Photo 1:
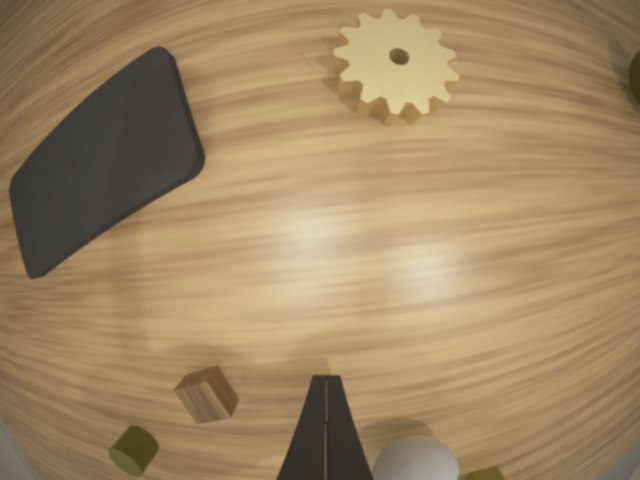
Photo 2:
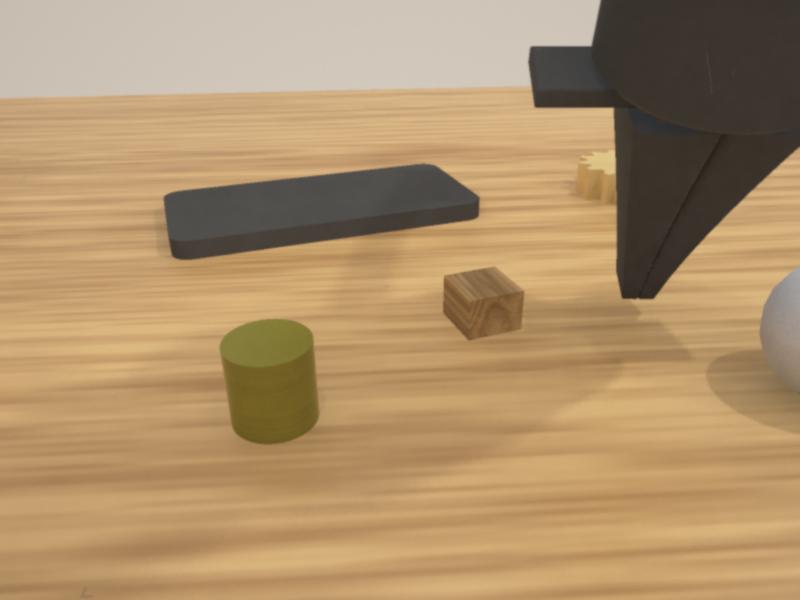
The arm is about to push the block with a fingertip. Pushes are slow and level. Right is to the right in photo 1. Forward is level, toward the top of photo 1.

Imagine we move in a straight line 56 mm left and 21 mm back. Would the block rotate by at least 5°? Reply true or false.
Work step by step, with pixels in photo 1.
The push goes from (326, 382) to (214, 407).
In photo 1, it goes mostly left.
The center of mass is at (207, 395).
The push's line passes below the center of mass.
Pushing left, below the center of mass, turns it clockwise.
Answer: true

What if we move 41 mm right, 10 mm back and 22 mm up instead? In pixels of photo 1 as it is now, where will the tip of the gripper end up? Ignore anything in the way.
(425, 424)
